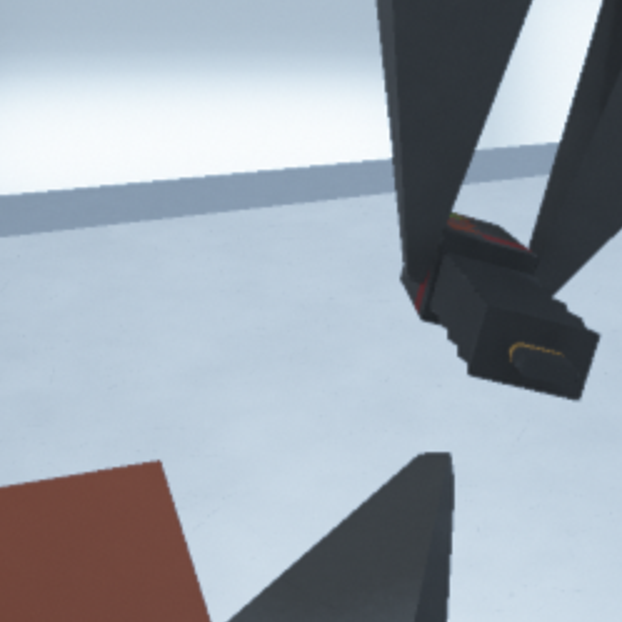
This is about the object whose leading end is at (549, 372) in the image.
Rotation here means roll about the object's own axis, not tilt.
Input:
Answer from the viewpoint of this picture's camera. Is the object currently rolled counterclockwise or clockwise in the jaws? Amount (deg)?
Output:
counterclockwise, 4 degrees

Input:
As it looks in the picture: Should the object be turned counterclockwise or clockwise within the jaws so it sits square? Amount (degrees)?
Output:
clockwise, 4 degrees

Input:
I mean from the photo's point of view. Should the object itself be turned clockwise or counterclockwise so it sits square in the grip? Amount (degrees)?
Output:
clockwise, 4 degrees
